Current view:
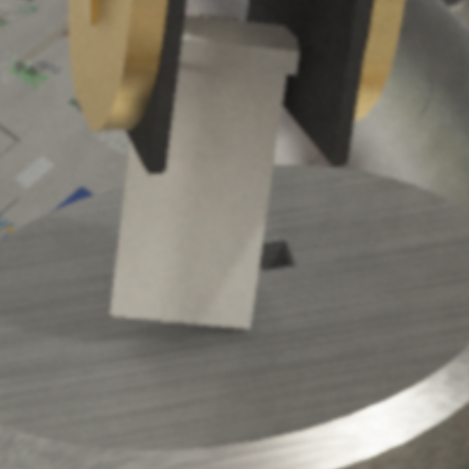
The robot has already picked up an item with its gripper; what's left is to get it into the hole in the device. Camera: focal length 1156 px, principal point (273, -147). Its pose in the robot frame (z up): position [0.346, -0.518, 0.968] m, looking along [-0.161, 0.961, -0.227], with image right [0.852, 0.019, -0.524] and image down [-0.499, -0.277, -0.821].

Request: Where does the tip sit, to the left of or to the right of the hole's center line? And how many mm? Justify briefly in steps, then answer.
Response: Tip at (181, 306), hole at (228, 262)
Gap along the axis ≈ 1.6 mm
Pushed straight in, it lands at (183, 323)
Its miss has a component of 51.1 px to the left
Scale that way ≈ 10.87 px/mm
Offset = 51.1 / 10.87 = 4.7 mm
So: 4.7 mm left
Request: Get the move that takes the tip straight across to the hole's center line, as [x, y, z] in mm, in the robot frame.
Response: [2.0, 10.9, -3.0]
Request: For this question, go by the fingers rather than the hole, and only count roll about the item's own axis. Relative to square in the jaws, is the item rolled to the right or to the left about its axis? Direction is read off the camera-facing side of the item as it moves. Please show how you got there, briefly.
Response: Across its tip, its midline runs from (112, 299) to (249, 313)
Square in the fingers, that would run from (114, 312) to (245, 300)
So it's rolled about 18° to the left
So: Left
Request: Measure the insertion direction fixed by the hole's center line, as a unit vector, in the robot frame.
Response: [-0.43, -0.17, -0.89]
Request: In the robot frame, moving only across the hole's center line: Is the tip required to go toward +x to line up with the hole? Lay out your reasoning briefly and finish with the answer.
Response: Move to the right ≈ 4.7 mm, along [0.88, 0.14, -0.46]
Move further from the camera ≈ 10.5 mm, along [-0.20, 0.98, -0.08]
x: 4.7 × 0.88 + 10.5 × -0.2 = 2.0 mm
So: Yes
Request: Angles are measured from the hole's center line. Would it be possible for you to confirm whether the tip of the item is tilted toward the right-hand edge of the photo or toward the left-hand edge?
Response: It is tilted toward the left-hand edge.
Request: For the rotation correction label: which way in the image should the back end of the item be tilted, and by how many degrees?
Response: Left, 12°
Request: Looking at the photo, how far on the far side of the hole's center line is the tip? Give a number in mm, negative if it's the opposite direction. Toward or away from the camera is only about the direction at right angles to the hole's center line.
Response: -10.5
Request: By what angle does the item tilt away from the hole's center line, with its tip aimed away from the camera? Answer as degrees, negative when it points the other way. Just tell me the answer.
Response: 6
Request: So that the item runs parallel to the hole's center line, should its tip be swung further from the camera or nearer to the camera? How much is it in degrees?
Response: 6 degrees nearer
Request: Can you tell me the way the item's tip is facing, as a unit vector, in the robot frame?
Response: [-0.63, -0.10, -0.77]
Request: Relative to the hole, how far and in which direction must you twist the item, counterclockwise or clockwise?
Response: Twist it 7° counterclockwise.
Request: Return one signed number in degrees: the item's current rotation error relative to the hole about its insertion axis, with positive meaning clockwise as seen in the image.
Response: 7
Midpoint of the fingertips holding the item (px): (208, 109)
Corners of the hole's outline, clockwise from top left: (163, 259), (285, 239), (295, 265), (166, 286)
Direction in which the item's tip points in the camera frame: [-0.13, 0.97, 0.18]
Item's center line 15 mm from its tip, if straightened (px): (163, 141)
